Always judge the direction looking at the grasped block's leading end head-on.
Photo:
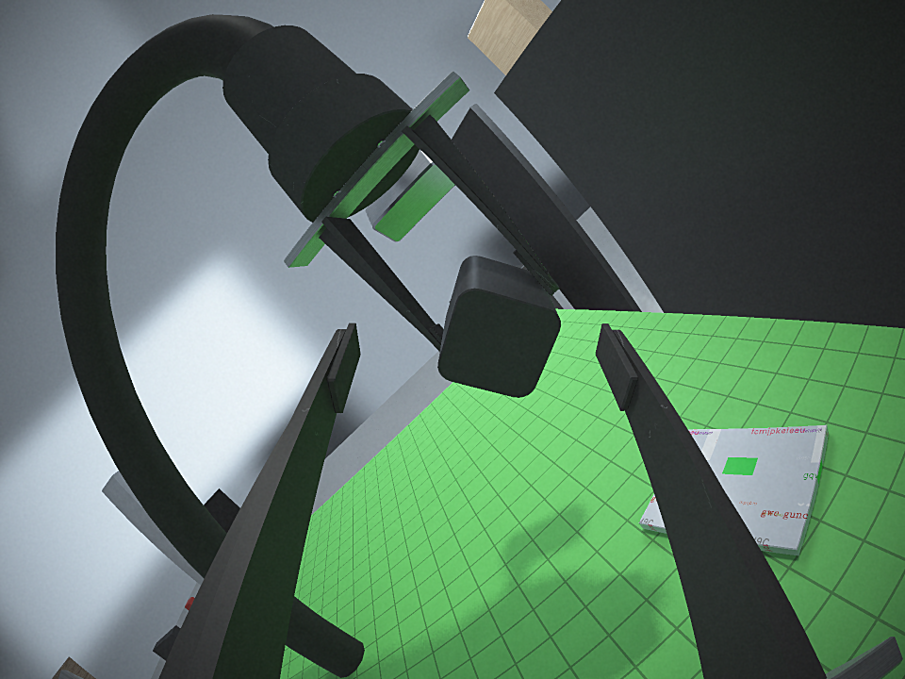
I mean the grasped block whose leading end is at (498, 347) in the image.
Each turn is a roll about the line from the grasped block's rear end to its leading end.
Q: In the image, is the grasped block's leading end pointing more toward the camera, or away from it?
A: toward
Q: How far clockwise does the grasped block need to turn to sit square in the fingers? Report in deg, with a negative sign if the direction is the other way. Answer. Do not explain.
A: 29.5
